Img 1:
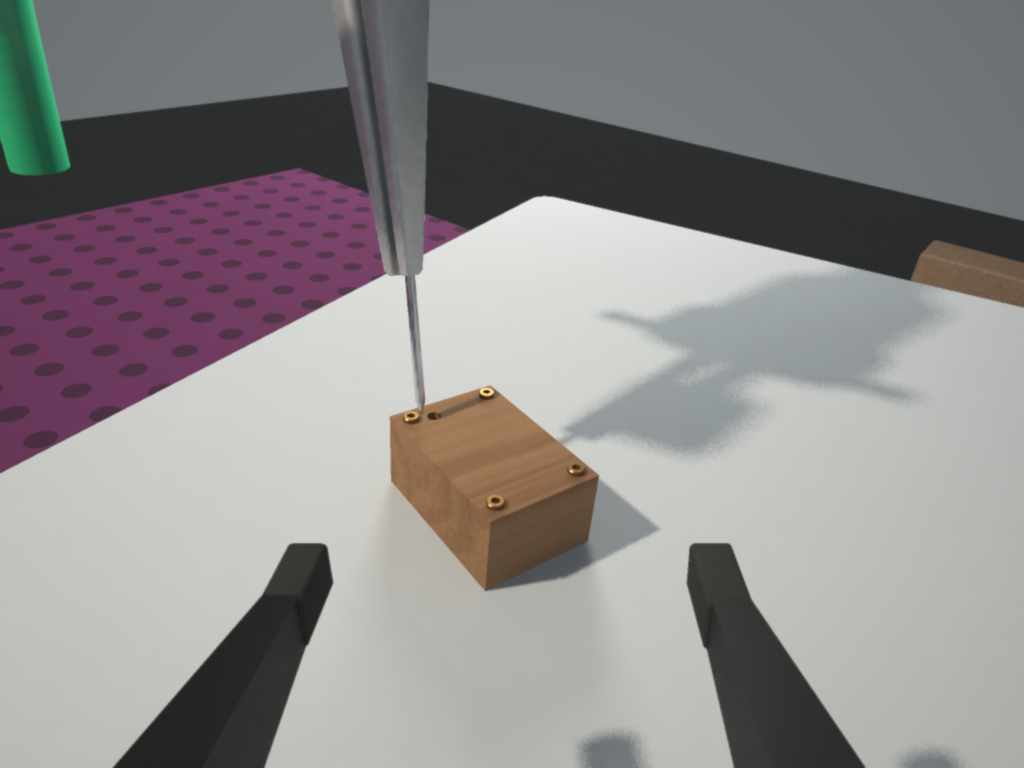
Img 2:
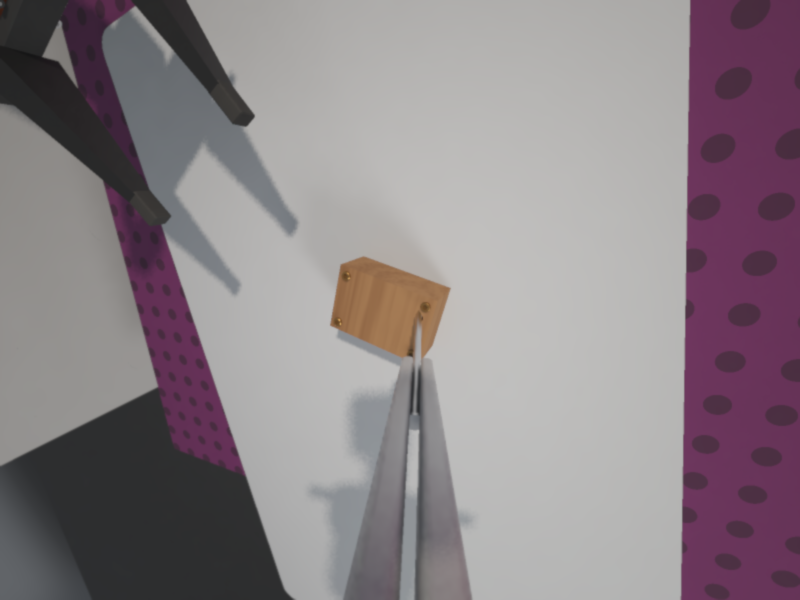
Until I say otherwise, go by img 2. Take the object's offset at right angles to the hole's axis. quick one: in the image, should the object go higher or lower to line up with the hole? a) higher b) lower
b
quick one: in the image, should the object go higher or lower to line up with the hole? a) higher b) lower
b
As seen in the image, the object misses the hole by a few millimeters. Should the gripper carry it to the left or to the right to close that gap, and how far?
To the left, 1 mm
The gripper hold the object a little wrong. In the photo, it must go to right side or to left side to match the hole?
Left side
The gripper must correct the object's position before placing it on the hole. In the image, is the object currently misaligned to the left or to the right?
To the right
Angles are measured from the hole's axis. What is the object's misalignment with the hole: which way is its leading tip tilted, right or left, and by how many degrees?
Left, 18 degrees
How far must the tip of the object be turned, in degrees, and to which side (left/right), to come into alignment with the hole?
18 degrees, right
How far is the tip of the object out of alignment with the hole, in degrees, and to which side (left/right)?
18 degrees, left
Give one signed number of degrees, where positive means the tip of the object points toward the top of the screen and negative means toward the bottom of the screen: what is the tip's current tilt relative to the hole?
11
